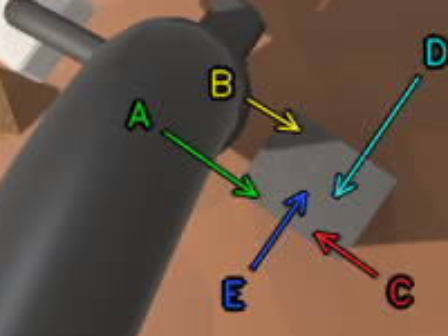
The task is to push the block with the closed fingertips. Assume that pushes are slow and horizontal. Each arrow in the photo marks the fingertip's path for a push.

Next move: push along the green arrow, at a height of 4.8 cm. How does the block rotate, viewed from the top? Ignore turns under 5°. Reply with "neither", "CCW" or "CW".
CCW
